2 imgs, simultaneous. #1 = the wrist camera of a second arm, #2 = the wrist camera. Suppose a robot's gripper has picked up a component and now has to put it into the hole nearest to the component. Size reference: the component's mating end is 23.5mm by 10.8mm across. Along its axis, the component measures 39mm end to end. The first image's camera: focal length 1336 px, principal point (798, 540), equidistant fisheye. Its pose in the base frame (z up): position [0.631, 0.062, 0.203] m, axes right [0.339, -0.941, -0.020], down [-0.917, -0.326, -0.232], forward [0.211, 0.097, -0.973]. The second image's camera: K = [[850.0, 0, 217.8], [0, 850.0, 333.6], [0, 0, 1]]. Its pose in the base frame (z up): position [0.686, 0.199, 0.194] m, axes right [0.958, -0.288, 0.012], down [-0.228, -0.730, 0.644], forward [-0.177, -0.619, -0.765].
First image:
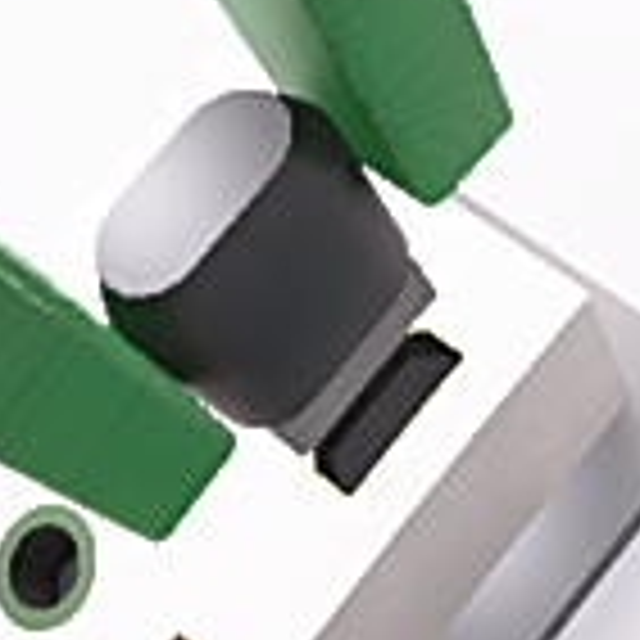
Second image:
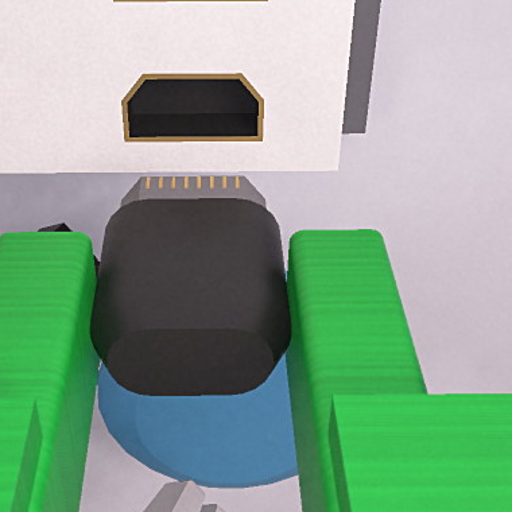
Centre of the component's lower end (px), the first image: (339, 351)
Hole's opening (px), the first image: (378, 404)
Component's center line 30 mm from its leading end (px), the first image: (230, 232)
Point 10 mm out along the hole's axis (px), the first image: (352, 378)
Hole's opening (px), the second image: (193, 108)
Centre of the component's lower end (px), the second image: (193, 204)
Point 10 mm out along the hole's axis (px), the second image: (192, 133)
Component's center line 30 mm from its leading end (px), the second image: (191, 320)
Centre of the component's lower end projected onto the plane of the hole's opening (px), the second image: (194, 132)
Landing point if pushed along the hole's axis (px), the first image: (406, 423)
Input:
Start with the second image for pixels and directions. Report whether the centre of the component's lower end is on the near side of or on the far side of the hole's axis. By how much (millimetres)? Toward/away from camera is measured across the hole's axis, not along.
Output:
Far side, 4.8 mm
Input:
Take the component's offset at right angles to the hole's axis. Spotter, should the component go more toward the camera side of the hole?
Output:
Yes
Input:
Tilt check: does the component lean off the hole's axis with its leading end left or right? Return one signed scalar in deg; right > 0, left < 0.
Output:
0
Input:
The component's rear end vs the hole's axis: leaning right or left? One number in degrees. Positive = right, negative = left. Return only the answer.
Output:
0
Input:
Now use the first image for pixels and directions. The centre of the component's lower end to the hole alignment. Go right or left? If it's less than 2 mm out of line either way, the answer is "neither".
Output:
Left
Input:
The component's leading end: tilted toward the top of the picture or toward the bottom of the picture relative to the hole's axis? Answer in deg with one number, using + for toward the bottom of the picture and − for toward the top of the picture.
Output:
0
